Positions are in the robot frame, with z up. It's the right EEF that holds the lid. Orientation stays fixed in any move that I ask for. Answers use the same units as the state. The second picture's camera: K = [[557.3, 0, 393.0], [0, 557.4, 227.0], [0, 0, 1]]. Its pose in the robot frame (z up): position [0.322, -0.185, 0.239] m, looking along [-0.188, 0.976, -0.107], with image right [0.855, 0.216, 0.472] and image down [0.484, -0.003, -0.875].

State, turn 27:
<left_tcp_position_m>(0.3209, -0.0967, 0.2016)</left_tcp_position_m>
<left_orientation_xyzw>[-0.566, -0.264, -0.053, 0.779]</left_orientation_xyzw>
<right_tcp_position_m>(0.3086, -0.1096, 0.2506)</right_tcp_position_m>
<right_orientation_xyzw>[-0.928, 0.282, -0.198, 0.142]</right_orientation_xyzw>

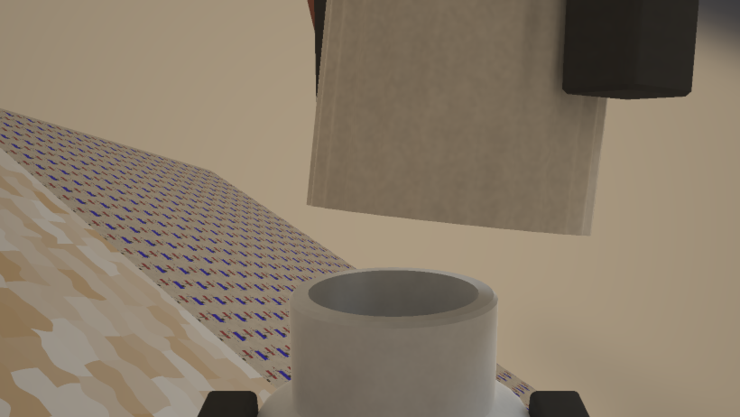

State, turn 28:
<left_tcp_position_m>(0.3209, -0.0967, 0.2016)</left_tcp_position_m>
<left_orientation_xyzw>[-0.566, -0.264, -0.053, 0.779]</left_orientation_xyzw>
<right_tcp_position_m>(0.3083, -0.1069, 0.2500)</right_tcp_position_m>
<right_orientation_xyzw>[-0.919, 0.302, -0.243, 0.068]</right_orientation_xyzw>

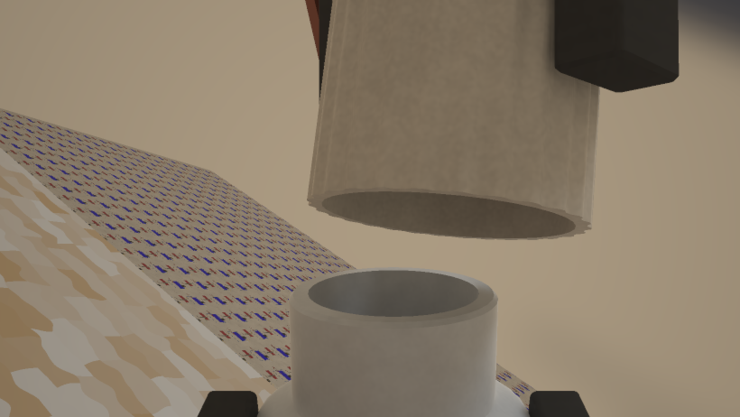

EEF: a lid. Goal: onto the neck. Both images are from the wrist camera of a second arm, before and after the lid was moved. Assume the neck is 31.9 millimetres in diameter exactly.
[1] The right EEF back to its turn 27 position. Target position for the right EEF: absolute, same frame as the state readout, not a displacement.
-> (0.3086, -0.1096, 0.2506)

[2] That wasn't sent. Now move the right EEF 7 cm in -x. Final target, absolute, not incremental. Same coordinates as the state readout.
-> (0.2383, -0.1069, 0.2500)
